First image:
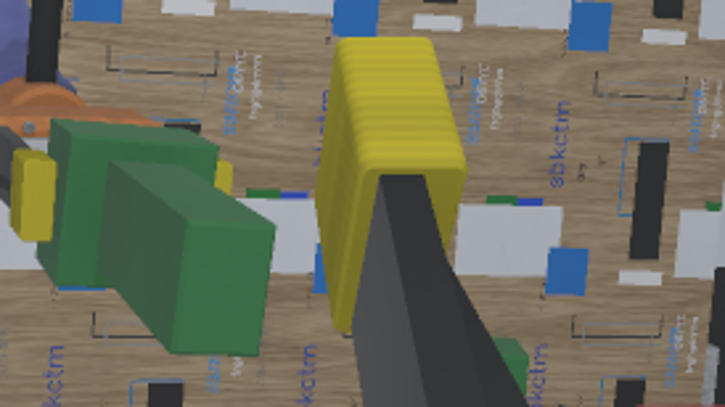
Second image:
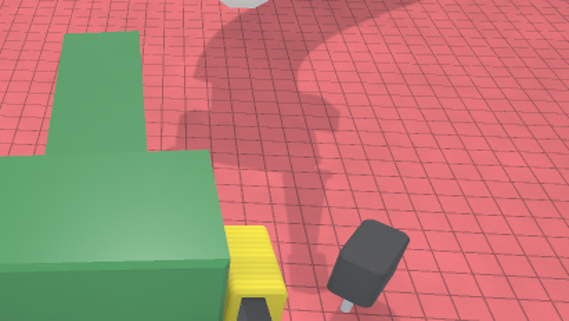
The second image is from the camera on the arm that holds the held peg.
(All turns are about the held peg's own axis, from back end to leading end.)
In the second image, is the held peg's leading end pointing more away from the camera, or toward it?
Away
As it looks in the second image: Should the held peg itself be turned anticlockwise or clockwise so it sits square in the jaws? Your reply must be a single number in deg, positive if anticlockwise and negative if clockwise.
-3
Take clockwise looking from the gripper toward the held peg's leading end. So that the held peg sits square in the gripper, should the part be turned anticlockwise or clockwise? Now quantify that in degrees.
Clockwise, 3 degrees
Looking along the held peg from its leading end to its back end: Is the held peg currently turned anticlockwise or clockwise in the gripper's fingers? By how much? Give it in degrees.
Clockwise, 3 degrees
